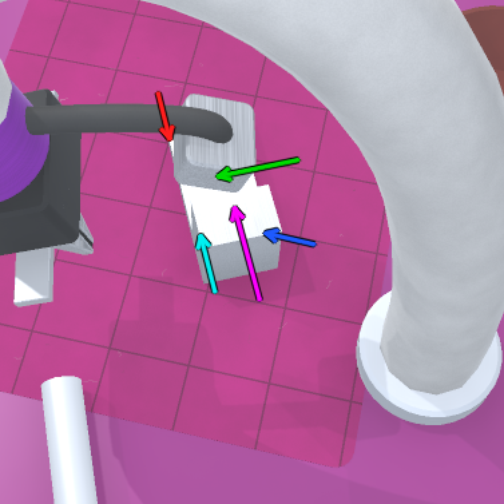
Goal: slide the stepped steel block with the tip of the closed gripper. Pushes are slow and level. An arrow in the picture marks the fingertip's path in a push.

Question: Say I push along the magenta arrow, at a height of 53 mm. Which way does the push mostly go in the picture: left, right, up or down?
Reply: up

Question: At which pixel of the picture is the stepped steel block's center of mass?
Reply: [227, 213]

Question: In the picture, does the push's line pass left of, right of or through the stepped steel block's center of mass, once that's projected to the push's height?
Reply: Through it

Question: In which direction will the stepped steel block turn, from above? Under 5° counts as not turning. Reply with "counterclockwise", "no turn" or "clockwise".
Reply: no turn
